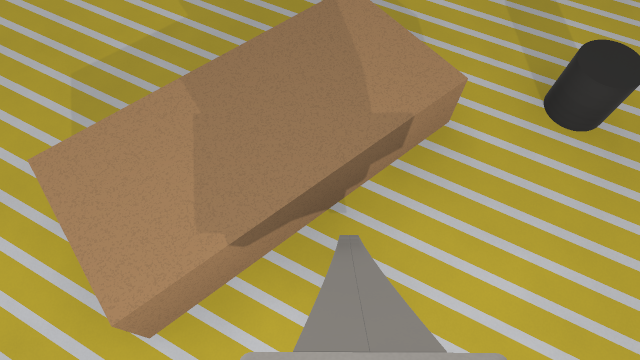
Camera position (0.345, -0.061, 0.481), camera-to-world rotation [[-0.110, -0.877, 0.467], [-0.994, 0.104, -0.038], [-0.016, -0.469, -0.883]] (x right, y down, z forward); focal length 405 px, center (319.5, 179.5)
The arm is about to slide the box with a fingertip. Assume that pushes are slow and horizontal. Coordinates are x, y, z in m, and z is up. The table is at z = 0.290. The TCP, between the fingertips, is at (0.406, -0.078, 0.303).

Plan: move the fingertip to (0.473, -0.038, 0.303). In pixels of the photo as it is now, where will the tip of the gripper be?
(255, 130)

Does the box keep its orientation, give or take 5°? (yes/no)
yes

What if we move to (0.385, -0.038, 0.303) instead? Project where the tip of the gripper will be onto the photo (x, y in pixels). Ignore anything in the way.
(263, 297)

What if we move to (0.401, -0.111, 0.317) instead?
(428, 233)
